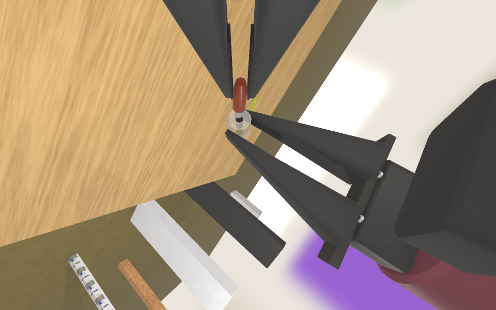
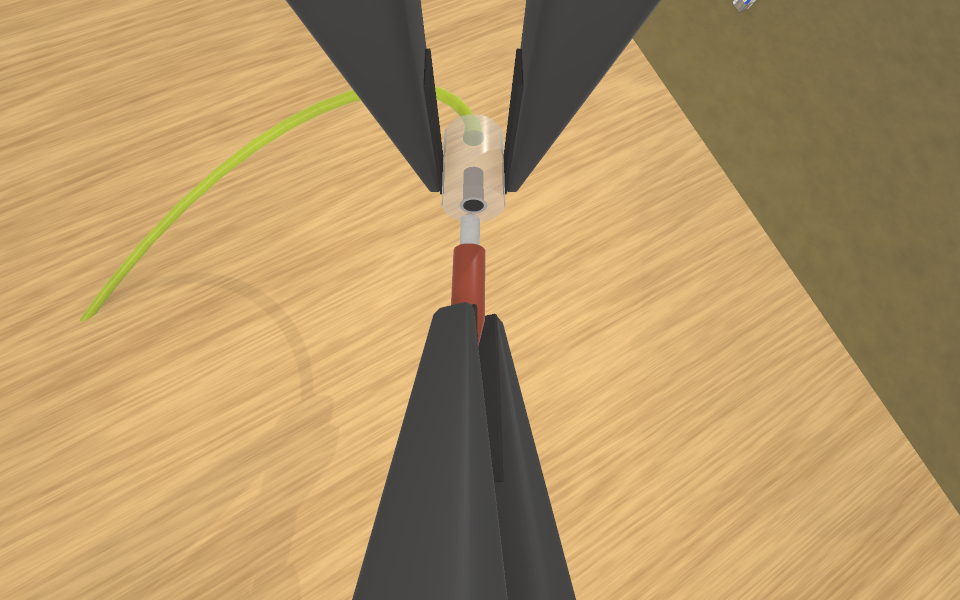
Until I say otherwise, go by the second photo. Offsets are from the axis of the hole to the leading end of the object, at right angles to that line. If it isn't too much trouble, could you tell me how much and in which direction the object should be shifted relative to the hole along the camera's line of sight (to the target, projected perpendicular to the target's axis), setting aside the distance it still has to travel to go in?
1.5 mm toward the camera

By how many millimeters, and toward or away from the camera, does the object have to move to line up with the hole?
1.5 mm toward the camera.

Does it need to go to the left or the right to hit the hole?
right

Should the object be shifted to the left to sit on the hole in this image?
No

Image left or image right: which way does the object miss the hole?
Image left

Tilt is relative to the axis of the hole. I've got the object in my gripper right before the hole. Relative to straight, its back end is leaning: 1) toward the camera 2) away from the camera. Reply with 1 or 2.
1
